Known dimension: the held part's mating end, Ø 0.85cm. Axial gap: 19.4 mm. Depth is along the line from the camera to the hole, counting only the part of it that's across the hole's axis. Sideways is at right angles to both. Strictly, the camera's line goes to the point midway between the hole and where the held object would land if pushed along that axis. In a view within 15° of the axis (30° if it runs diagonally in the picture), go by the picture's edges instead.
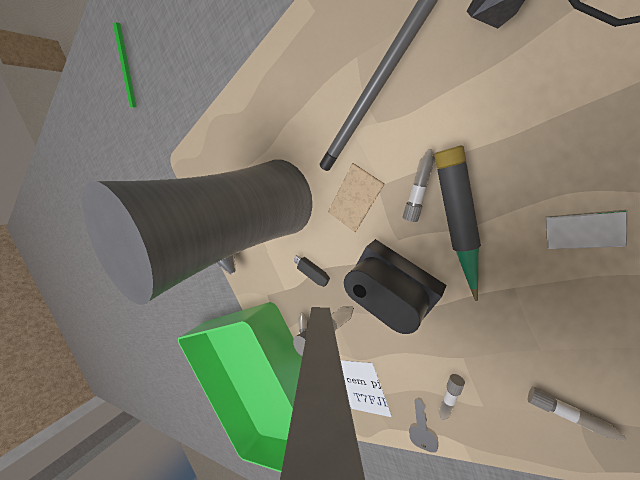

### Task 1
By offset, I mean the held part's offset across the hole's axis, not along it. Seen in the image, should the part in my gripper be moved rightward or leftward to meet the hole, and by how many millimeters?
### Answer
Leftward, 3.7 mm

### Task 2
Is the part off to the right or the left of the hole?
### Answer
It's off to the right.

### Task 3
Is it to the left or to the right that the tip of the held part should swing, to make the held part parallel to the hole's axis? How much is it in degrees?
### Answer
7.3° left

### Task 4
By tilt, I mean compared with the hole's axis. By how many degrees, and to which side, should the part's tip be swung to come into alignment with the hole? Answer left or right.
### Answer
7.3 degrees, left

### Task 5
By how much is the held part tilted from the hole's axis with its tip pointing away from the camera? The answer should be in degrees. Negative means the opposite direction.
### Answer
1.3
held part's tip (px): (352, 308)
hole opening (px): (359, 291)
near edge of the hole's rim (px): (363, 286)
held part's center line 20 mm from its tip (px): (332, 322)
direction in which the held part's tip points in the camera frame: [0.62, -0.21, 0.76]
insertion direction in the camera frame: [0.54, -0.31, 0.78]
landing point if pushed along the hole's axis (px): (365, 293)
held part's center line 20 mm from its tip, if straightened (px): (335, 326)
